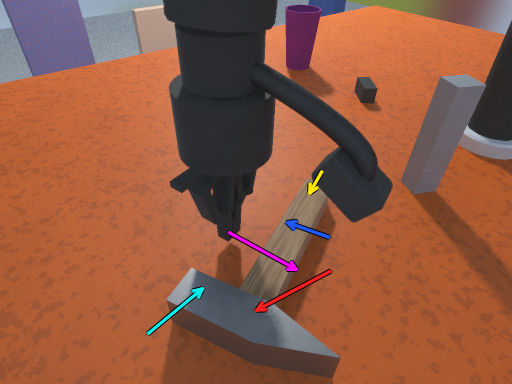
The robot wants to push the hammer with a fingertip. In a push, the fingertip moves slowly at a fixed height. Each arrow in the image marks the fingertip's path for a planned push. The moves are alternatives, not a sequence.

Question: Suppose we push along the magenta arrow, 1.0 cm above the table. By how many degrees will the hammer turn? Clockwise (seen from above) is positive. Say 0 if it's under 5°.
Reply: 28

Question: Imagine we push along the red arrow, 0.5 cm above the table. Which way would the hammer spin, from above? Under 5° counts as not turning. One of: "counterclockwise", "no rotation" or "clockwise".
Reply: counterclockwise

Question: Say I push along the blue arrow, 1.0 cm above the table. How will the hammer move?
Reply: It slides, and turns counterclockwise by about 15° (seen from above).
